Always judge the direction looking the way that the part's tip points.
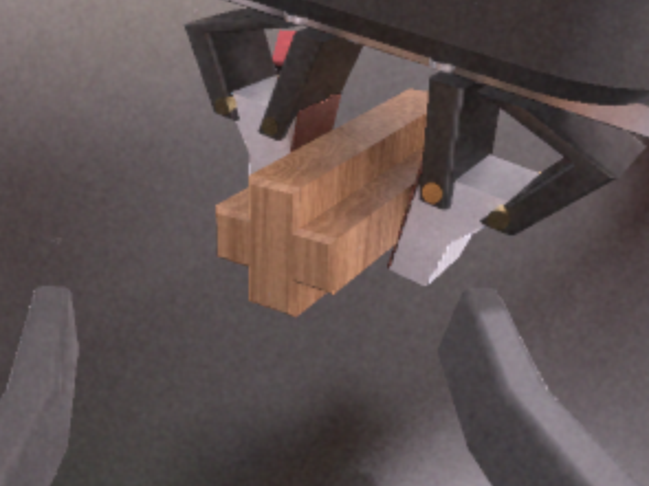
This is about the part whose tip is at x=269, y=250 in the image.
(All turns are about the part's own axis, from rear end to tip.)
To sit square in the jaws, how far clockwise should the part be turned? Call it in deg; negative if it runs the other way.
-10.3
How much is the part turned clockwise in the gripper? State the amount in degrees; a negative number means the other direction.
10.3
